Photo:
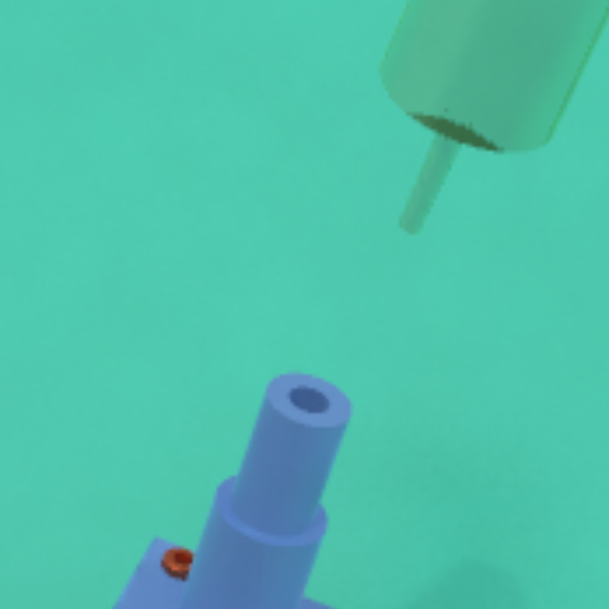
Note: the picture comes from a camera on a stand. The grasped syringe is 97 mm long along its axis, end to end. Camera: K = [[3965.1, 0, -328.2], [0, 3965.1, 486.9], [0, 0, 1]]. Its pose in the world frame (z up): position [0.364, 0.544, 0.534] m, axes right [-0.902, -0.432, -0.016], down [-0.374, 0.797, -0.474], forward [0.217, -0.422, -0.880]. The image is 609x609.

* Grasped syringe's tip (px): [408, 227]
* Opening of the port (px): [309, 400]
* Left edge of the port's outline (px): [289, 393]
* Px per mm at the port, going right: 7.7
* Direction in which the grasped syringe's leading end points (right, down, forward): [-0.25, 0.75, 0.61]
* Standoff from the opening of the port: 24 mm
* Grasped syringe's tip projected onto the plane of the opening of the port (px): [356, 375]
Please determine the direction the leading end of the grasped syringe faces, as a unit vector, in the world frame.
[0.07, 0.45, -0.89]
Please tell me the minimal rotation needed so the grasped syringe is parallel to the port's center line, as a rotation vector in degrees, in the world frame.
[-1, 4, 2]
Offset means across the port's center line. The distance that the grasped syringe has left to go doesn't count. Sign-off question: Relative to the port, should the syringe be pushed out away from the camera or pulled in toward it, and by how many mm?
In toward the camera, 9 mm
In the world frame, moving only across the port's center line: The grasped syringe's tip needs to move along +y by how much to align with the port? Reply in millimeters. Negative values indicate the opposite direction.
9
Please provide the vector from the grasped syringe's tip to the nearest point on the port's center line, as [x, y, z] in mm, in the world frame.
[3.9, 8.6, 4.2]
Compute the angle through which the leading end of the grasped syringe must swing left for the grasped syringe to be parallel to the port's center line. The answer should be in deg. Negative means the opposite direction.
-4
